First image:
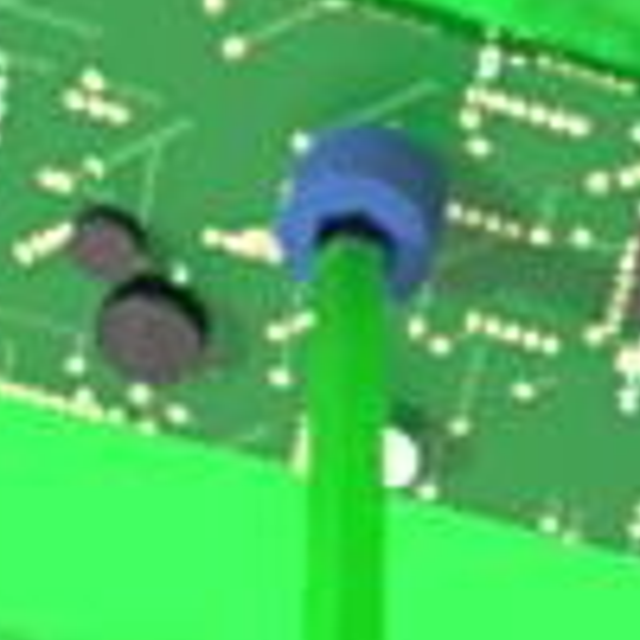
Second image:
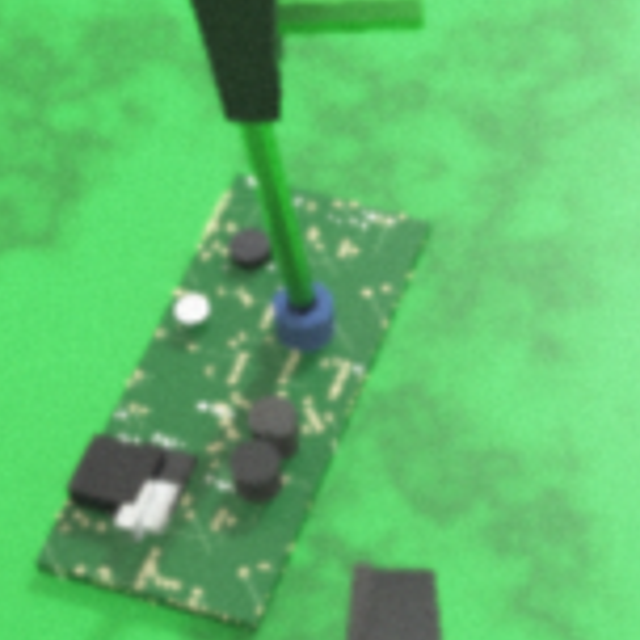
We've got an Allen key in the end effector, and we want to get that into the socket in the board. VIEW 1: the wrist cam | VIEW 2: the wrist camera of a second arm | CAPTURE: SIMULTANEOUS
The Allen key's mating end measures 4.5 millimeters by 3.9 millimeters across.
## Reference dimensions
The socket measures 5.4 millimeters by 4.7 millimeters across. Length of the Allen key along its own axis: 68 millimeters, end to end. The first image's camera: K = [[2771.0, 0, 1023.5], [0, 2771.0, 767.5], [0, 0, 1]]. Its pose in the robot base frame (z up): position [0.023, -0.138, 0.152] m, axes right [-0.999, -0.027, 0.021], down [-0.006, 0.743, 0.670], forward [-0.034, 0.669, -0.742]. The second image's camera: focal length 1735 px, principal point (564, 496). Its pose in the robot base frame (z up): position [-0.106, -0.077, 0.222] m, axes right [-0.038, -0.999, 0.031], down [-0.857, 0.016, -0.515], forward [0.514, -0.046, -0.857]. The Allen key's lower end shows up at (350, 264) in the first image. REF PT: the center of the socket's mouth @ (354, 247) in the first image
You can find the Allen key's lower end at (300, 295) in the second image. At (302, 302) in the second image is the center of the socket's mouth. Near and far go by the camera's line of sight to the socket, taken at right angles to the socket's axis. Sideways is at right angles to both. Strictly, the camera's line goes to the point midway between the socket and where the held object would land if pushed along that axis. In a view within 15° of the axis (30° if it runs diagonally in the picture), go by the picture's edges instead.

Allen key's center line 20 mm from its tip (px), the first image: (347, 473)
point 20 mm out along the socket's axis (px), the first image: (295, 445)
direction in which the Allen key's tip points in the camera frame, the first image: [-0.17, -0.68, 0.71]
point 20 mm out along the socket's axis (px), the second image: (288, 217)
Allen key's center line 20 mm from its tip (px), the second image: (282, 225)
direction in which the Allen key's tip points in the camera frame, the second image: [-0.01, 0.38, 0.92]
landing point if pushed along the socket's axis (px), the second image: (302, 302)
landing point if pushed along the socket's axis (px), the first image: (355, 247)

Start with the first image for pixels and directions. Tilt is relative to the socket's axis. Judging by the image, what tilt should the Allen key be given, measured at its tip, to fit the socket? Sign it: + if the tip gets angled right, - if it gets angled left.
8°

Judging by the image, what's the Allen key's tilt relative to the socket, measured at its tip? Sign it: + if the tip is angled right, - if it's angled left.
-8°

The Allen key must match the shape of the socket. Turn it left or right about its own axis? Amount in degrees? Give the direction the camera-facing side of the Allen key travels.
20° right

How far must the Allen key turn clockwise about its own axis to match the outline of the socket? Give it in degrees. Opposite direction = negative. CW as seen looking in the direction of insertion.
20

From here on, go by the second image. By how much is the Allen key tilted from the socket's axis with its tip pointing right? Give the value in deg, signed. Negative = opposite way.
3

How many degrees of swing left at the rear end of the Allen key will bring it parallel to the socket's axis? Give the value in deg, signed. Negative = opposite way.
-3
